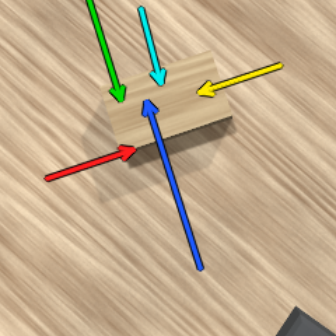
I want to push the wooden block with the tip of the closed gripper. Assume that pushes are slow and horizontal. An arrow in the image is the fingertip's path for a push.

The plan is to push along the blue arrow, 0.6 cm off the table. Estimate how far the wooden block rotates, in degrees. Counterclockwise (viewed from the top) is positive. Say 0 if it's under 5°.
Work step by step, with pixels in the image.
The push goes from [200, 268] to [146, 102].
In the image, it goes mostly up.
The center of mass is at [167, 103].
The push's line passes left of the center of mass.
Pushing up, left of the center of mass, turns it clockwise.
Answer: -32
